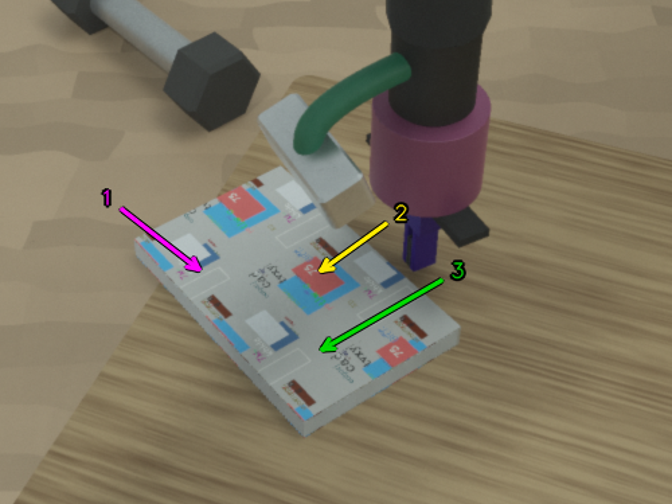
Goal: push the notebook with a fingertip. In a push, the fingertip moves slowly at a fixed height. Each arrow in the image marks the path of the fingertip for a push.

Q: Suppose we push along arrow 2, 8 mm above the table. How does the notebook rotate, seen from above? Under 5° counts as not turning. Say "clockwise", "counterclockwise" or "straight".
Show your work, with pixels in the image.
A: The push goes from (385, 223) to (321, 270).
In the image, it goes mostly left.
The center of mass is at (291, 289).
The push's line passes through the center of mass.
Pushing left, through the center of mass, slides it with almost no turn.
Answer: straight
